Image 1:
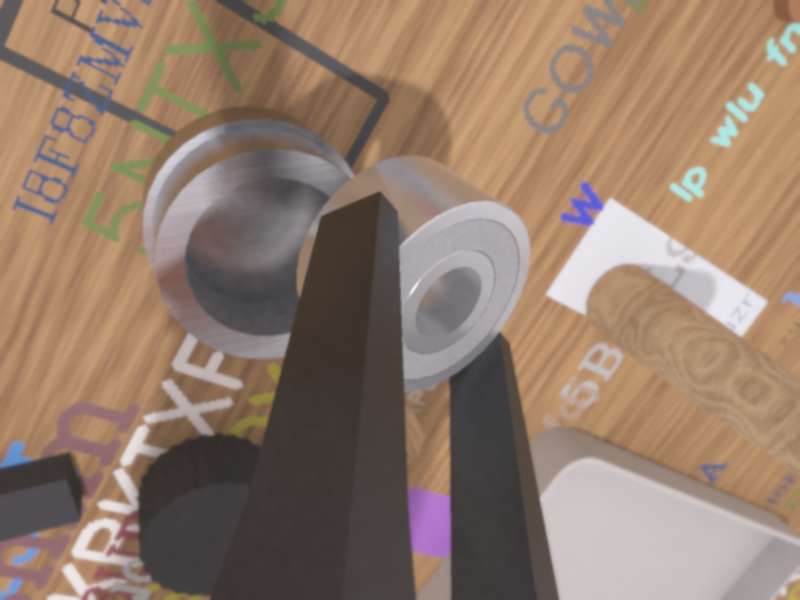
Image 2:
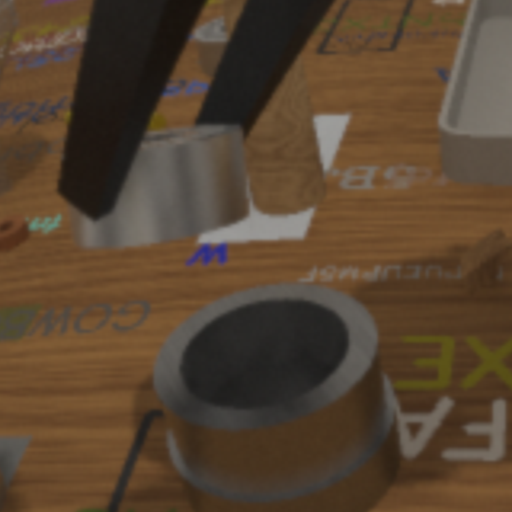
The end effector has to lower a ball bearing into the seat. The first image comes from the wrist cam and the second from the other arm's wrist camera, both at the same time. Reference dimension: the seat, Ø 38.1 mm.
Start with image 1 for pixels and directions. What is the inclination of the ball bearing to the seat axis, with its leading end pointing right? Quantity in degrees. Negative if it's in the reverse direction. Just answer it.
-17
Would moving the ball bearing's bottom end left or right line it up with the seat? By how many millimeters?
left, 16.8 mm
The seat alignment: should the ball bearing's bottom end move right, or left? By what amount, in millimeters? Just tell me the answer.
left, 16.8 mm
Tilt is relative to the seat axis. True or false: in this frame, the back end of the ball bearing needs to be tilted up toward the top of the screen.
True
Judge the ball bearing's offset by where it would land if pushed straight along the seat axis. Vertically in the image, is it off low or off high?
High
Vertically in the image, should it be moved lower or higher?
Lower
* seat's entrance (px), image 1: x=273, y=260
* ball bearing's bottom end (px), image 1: x=386, y=251
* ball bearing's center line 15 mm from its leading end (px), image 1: x=435, y=292
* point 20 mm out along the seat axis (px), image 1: x=291, y=299
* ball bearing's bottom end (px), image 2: x=161, y=225
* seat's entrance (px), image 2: x=263, y=350
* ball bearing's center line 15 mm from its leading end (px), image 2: x=152, y=156
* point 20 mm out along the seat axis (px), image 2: x=245, y=276
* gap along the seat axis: 29.3 mm
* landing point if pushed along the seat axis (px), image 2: x=192, y=331
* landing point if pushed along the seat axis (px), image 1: x=344, y=202
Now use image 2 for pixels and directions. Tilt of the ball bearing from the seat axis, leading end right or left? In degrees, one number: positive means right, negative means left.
-7
